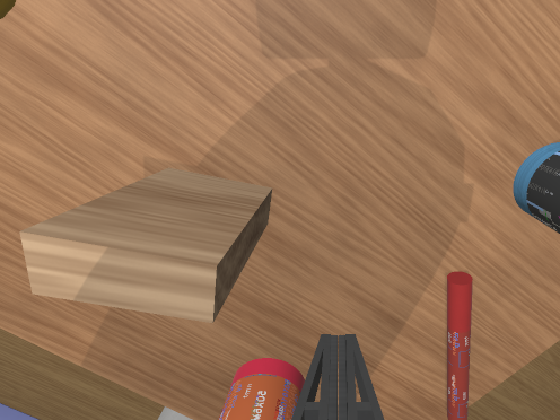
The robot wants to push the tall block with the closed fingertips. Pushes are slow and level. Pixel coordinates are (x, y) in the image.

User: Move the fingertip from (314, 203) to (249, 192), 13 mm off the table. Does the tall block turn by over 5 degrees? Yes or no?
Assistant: Yes
